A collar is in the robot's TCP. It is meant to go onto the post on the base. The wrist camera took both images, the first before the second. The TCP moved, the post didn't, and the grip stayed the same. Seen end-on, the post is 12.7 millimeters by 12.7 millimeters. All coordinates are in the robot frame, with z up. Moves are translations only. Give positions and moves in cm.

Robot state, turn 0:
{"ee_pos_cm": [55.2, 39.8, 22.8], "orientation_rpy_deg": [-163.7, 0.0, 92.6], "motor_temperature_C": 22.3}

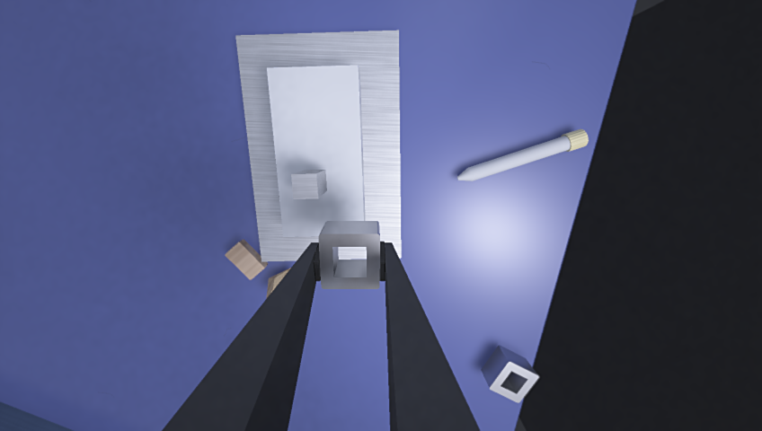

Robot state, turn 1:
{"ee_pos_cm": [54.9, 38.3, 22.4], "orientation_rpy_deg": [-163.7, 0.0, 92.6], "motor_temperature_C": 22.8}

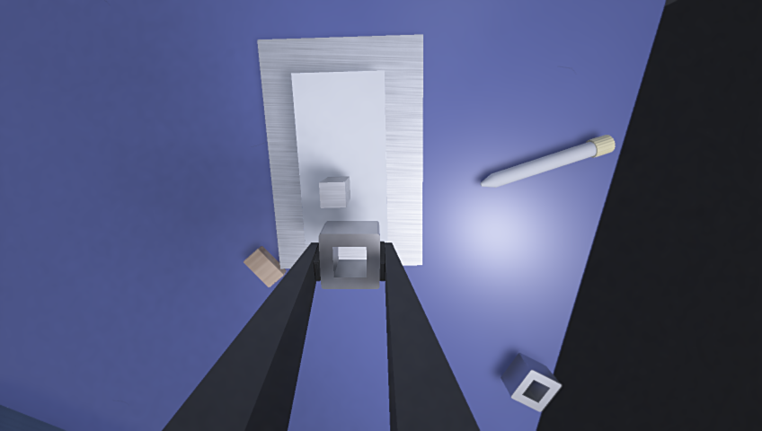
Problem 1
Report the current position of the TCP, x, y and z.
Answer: [54.9, 38.3, 22.4]
